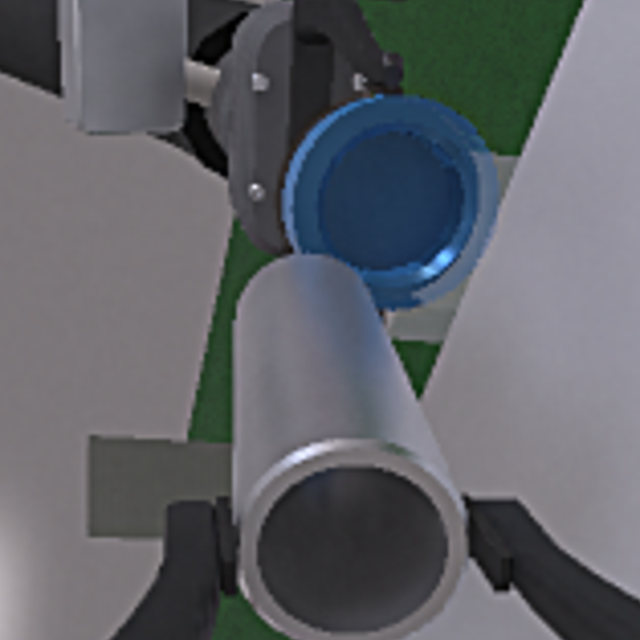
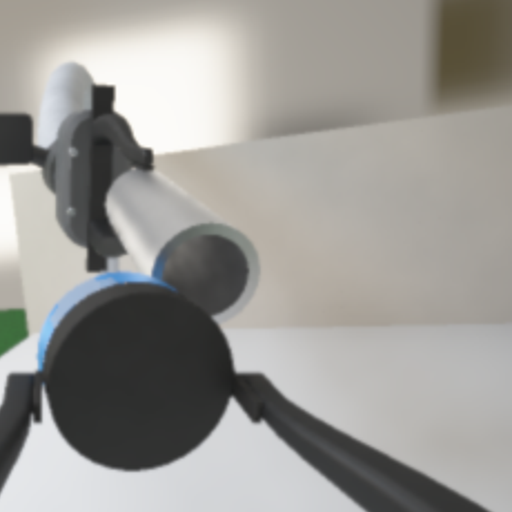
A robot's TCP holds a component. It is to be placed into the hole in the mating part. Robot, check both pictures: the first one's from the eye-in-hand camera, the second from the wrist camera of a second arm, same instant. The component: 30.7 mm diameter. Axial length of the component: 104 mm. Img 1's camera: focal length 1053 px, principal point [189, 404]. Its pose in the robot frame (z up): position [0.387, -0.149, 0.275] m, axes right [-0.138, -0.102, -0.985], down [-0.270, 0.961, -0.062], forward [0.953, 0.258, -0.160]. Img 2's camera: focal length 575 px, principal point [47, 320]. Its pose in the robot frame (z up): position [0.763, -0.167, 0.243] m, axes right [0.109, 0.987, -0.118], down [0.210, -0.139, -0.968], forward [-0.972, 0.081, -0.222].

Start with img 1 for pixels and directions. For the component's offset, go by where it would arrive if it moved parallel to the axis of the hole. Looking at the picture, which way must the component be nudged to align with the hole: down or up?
Up
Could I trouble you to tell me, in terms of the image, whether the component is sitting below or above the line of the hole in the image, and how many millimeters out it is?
Below, 24.7 mm
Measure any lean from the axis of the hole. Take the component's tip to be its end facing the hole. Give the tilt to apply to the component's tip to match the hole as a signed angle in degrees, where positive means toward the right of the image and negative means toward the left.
-7°
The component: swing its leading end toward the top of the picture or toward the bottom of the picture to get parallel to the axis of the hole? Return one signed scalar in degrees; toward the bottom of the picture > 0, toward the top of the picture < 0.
+5
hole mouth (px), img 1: [396, 206]
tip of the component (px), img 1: [304, 322]
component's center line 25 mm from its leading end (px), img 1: [312, 358]
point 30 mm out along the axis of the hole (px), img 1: [438, 219]
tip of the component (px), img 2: [205, 277]
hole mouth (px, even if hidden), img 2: [119, 353]
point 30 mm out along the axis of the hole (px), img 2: [97, 323]
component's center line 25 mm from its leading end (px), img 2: [183, 252]
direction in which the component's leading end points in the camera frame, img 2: [0.03, 0.39, -0.92]
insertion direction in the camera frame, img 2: [0.12, 0.27, -0.96]
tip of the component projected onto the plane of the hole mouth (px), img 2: [209, 279]
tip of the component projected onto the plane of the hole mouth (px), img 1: [302, 319]
